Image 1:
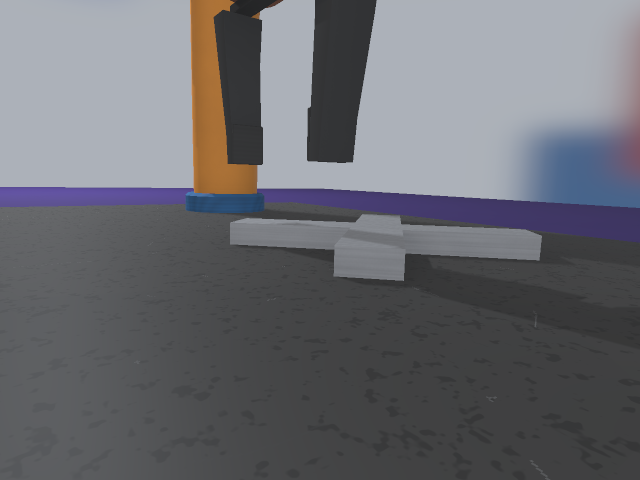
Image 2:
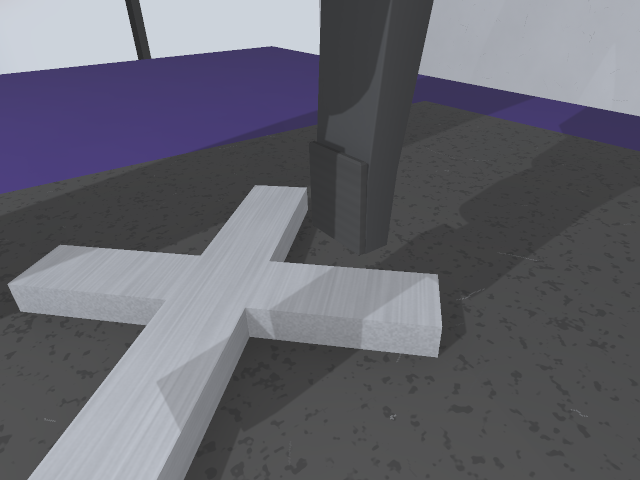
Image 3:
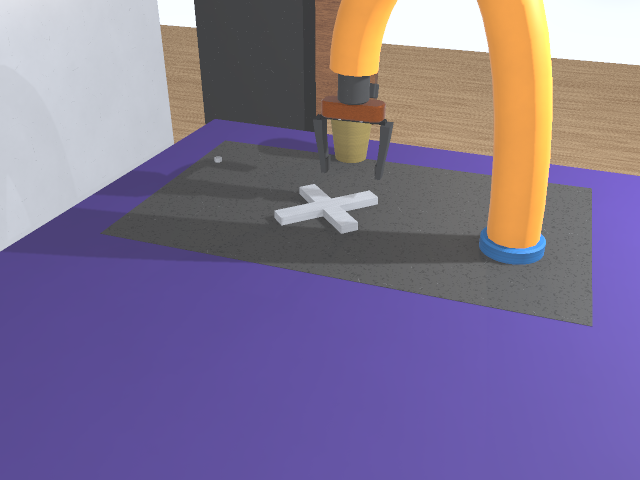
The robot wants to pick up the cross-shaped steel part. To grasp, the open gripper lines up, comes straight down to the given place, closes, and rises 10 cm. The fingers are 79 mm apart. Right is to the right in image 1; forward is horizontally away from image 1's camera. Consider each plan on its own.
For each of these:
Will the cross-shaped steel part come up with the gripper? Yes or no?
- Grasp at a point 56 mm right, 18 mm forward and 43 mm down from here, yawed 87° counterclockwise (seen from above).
No
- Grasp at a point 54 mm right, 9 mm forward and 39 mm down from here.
Yes
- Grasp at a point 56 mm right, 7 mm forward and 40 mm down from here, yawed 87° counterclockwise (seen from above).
Yes
